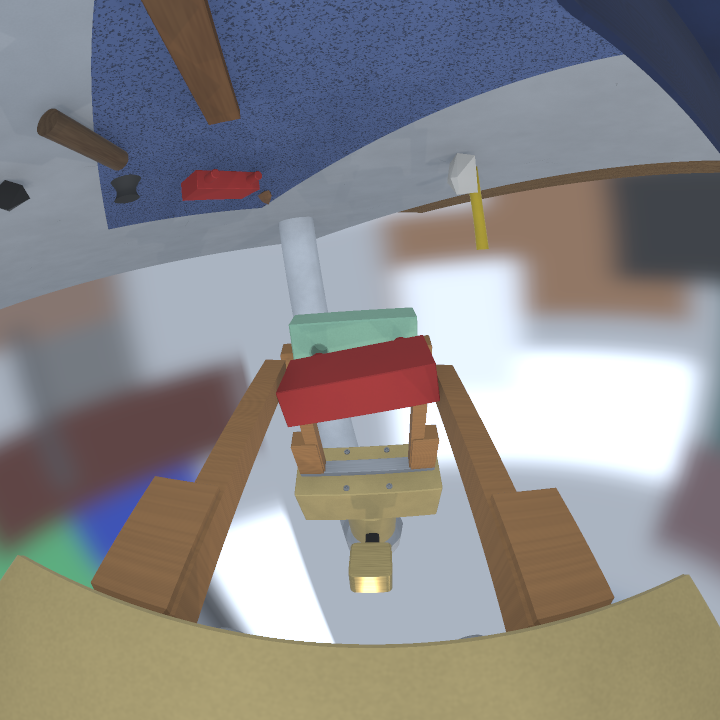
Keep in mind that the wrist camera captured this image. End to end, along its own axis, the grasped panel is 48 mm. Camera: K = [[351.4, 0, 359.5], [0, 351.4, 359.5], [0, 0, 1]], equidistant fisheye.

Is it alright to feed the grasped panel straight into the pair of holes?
Not yet. Roll the grasped panel 8.0 degrees clockwise, as seen from its back end. Then slide it straight in.

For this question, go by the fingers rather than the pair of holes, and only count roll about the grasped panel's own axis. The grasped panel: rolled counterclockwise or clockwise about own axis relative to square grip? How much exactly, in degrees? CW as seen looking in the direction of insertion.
13.6 degrees counterclockwise

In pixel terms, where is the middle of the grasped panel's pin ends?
(359, 352)

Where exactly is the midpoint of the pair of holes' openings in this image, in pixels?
(359, 350)

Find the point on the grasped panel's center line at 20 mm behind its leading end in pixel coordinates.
(358, 368)

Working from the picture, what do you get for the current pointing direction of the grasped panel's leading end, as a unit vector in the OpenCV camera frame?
[0.01, -0.40, 0.92]

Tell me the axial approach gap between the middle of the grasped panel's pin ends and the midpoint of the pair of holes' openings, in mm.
3

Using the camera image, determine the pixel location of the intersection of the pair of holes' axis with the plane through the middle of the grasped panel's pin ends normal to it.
(359, 352)

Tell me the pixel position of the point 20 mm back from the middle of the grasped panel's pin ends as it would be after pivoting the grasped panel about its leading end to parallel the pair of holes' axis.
(359, 368)

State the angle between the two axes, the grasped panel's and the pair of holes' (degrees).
0.2
